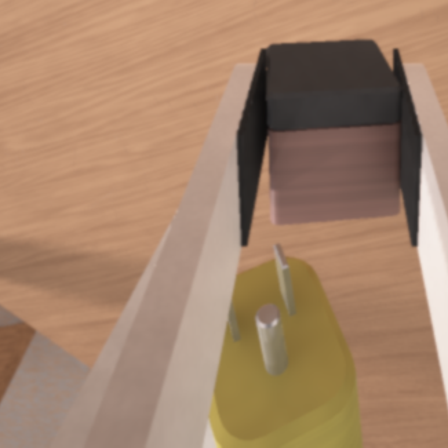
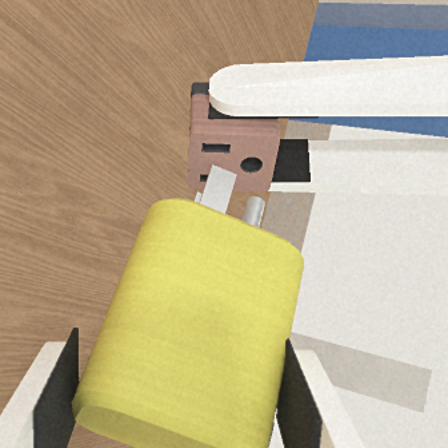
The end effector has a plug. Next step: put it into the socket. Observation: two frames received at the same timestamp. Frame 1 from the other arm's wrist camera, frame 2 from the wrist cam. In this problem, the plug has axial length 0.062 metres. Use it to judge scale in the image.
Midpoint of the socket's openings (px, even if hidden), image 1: [329, 178]
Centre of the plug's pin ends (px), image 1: [259, 288]
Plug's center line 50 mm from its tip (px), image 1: [285, 423]
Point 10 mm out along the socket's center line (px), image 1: [329, 224]
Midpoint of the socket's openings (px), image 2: [231, 164]
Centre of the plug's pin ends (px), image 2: [234, 191]
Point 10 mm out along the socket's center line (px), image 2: [232, 189]
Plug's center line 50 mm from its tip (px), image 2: [178, 381]
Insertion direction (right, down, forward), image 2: [0.02, -0.78, 0.62]
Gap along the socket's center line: 23.9 mm
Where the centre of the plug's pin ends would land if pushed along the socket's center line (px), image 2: [232, 127]
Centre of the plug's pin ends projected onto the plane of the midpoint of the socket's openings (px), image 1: [255, 180]

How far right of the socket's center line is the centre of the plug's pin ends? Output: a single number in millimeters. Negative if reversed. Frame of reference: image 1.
-14.4

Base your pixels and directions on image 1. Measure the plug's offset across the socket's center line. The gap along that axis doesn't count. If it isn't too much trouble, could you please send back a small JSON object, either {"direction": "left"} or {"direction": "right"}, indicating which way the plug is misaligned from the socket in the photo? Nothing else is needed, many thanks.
{"direction": "left"}

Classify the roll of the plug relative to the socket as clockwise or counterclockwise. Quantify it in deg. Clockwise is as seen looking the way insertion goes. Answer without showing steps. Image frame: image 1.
Clockwise, 16 degrees

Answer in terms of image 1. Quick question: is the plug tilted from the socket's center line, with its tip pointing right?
No

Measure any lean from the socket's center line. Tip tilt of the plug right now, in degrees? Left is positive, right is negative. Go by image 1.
+5°

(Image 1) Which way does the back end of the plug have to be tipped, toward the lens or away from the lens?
Toward the lens

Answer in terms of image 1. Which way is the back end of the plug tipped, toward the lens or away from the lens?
Away from the lens
